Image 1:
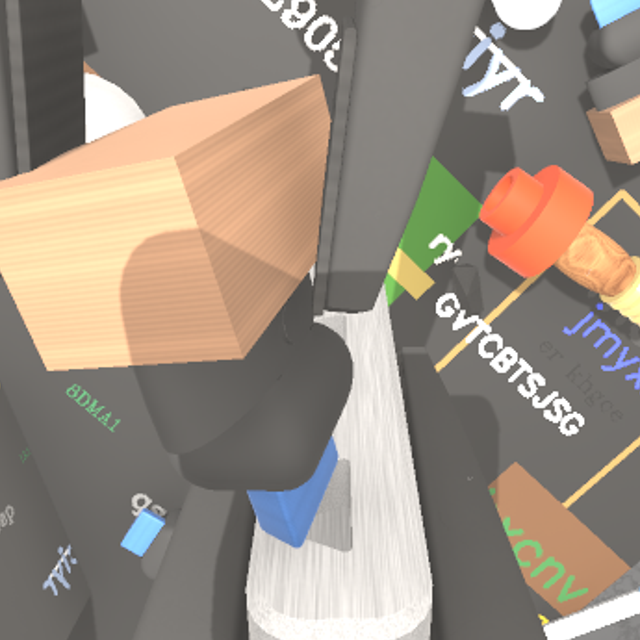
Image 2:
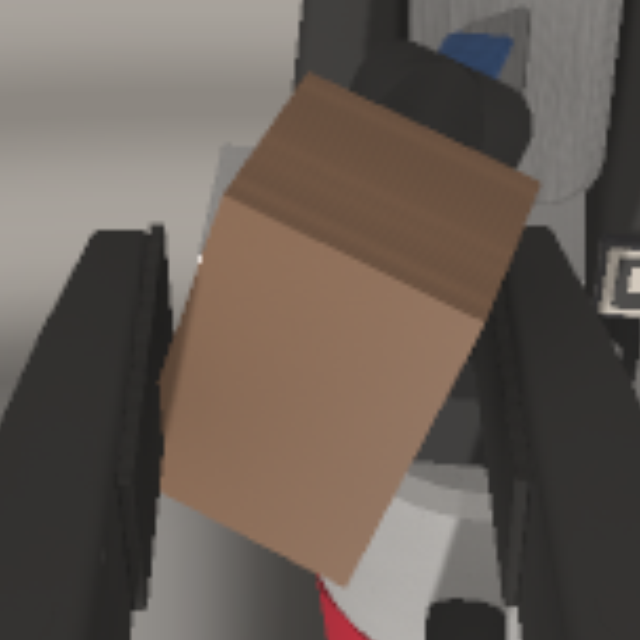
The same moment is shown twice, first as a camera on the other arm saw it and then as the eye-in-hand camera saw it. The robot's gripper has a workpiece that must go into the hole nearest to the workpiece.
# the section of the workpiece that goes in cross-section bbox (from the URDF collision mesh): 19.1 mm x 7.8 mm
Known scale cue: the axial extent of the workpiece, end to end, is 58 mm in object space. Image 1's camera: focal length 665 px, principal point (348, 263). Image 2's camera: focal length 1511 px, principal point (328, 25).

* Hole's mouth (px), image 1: (324, 501)
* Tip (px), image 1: (299, 499)
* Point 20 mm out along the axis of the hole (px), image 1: (322, 391)
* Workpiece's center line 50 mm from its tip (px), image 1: (192, 186)
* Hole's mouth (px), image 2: (492, 72)
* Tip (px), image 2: (460, 82)
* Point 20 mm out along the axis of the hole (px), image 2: (488, 173)
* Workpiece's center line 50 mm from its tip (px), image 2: (318, 350)
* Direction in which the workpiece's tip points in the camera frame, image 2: [0.34, -0.49, 0.80]
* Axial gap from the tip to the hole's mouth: 1.2 mm
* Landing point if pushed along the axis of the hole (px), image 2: (461, 76)
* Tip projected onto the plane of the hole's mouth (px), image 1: (299, 506)
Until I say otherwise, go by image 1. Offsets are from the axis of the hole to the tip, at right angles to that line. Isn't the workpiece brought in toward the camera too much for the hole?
Yes
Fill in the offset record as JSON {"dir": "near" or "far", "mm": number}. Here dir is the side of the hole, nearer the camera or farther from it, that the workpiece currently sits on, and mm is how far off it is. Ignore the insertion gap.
{"dir": "near", "mm": 0.7}
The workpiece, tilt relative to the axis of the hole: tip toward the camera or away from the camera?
Toward
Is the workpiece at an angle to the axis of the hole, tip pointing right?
Yes
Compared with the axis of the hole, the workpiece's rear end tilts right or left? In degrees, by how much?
Left, 13 degrees
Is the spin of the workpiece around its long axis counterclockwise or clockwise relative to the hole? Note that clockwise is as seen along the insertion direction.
Clockwise
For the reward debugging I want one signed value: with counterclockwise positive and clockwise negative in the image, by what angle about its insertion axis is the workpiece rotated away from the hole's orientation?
-17°
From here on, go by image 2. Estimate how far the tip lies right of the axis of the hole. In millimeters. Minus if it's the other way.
-3.7
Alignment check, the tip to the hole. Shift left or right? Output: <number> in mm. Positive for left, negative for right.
-3.7
